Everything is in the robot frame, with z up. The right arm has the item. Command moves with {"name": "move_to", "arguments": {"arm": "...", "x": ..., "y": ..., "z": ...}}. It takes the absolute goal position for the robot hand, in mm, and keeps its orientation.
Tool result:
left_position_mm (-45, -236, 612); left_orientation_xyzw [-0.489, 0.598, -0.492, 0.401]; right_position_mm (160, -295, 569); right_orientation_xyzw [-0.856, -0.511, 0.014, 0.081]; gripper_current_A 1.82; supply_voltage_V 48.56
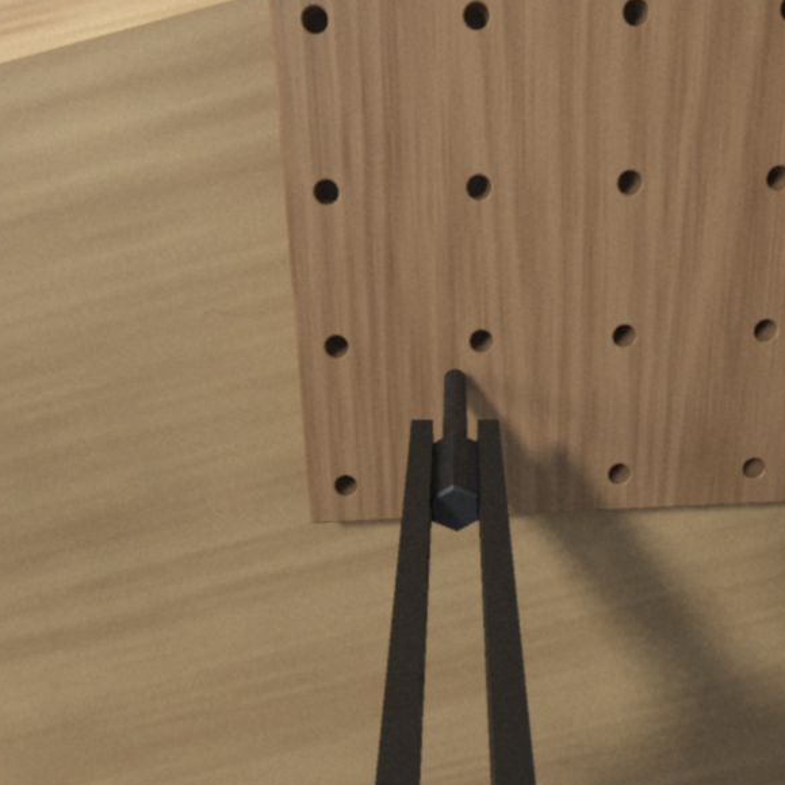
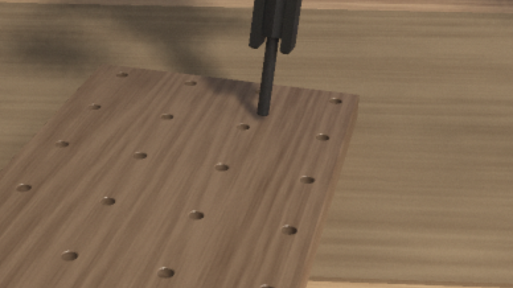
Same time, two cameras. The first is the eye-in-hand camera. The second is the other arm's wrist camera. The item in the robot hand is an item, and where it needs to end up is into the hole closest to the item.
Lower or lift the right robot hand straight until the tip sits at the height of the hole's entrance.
{"name": "move_to", "arguments": {"arm": "right", "x": 160, "y": -295, "z": 566}}
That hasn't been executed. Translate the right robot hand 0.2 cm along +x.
{"name": "move_to", "arguments": {"arm": "right", "x": 162, "y": -295, "z": 569}}
